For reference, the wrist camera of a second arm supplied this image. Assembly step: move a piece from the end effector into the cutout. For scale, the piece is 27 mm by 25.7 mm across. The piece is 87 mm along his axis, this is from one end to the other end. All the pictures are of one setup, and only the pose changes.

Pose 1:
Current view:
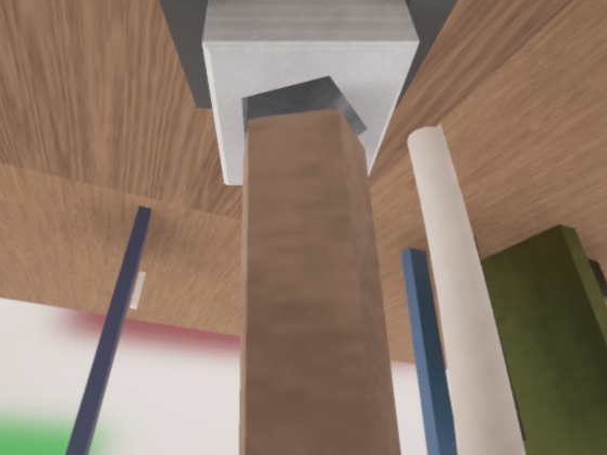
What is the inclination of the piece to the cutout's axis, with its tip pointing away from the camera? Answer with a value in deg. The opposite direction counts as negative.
-11
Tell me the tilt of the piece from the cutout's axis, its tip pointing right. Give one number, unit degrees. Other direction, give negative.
1
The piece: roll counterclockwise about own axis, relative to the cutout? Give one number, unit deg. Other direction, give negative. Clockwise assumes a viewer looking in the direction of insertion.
-6
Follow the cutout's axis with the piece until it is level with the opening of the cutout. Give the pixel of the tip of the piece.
[298, 127]

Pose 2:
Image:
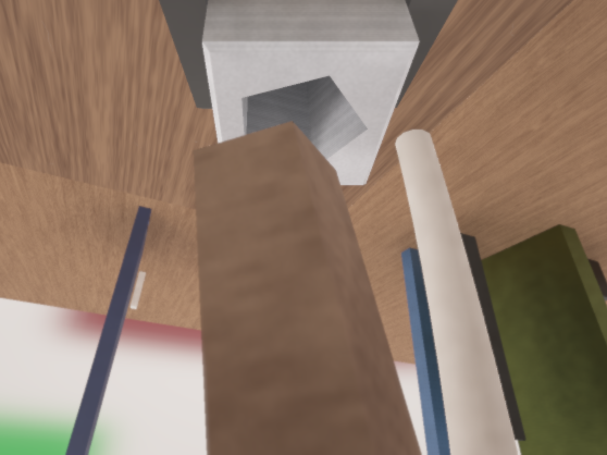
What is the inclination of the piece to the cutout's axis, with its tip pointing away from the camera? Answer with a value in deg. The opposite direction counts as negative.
0
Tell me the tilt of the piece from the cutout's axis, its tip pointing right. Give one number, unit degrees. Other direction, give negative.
-8
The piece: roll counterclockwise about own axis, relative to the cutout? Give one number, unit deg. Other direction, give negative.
-3
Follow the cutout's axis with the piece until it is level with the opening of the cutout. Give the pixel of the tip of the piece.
[261, 112]

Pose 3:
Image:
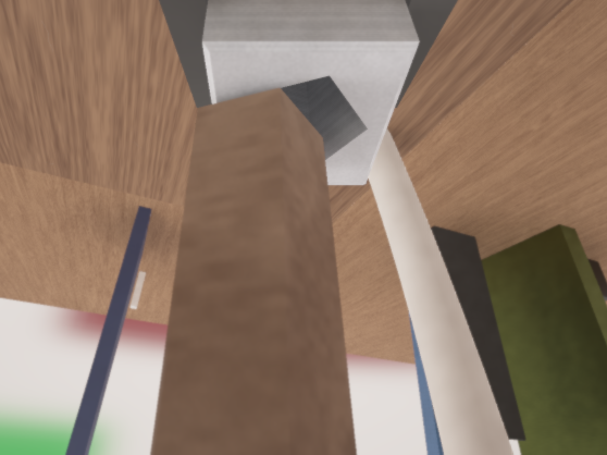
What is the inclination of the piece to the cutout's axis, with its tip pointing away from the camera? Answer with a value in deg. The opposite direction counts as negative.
0
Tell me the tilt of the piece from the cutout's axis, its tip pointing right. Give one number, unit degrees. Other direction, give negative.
0
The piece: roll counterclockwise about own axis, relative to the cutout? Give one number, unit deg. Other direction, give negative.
-1
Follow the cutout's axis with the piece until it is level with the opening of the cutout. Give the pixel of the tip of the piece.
[257, 128]

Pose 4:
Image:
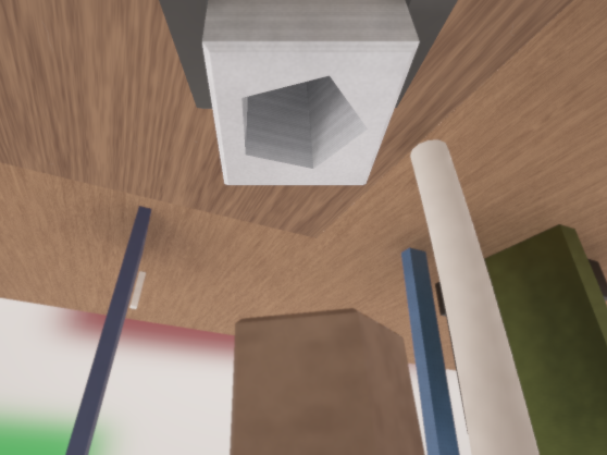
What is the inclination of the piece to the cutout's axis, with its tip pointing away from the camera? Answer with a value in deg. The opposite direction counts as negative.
0
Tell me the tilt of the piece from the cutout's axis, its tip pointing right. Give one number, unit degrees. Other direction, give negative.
0
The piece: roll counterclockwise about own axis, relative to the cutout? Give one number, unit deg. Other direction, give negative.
0
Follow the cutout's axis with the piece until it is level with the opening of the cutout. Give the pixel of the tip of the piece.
[299, 128]

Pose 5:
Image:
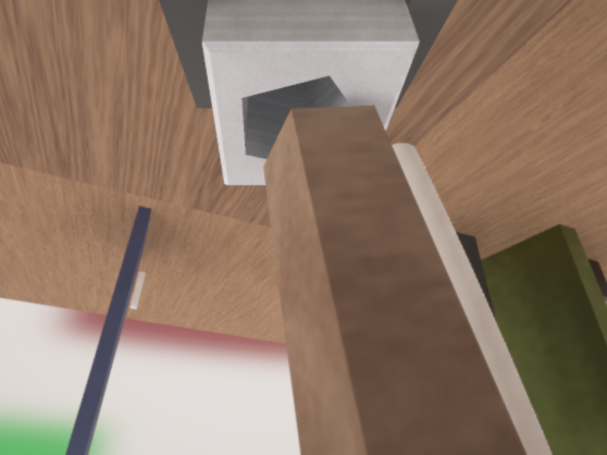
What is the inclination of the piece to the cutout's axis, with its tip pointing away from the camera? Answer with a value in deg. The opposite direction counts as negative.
5
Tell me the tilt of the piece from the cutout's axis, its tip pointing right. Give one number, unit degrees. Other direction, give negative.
-6
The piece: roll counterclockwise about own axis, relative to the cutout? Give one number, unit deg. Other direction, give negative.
-20
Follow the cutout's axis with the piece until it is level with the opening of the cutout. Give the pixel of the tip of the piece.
[323, 138]

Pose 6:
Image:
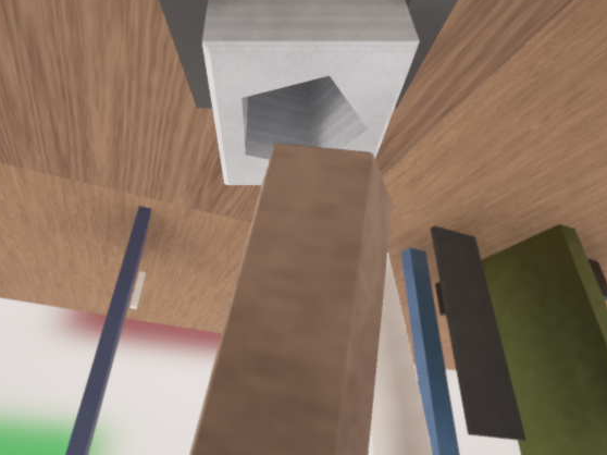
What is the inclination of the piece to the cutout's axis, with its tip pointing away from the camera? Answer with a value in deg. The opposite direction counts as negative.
-5
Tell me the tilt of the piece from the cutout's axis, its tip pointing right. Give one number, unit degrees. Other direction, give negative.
14
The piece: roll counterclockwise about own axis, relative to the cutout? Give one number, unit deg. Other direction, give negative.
-10
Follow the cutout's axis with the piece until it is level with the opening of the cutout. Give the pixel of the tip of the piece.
[318, 126]

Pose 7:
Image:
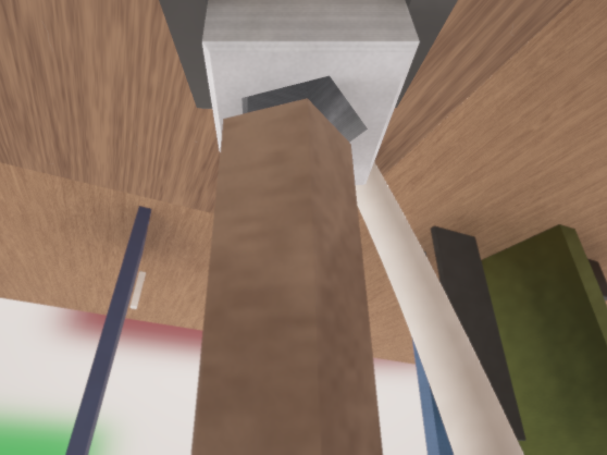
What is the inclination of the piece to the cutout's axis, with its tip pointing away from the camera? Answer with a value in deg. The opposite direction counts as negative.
-4
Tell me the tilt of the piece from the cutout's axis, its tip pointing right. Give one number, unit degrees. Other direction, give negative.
2
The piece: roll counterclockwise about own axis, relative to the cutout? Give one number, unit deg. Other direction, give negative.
2
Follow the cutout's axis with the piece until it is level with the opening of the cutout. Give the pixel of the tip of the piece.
[282, 127]
